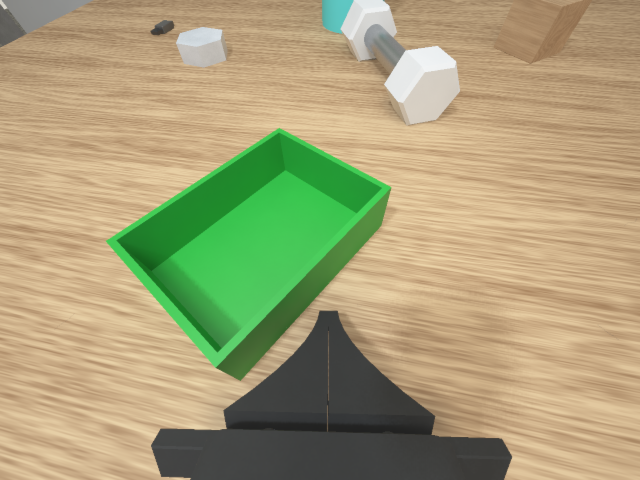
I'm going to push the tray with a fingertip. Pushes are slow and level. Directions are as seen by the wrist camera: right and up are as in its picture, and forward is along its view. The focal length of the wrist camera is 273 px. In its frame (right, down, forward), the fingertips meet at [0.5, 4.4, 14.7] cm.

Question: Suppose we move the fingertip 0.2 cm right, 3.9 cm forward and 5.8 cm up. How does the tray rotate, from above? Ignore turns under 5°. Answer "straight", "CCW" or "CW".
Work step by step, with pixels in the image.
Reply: The push goes from [328, 322] to [329, 220].
In the image, it goes mostly up.
The center of mass is at [264, 237]. Projected to the push's height, it's at [266, 242].
The push's line passes right of the center of mass.
Pushing up, right of the center of mass, turns it counterclockwise.
Answer: CCW
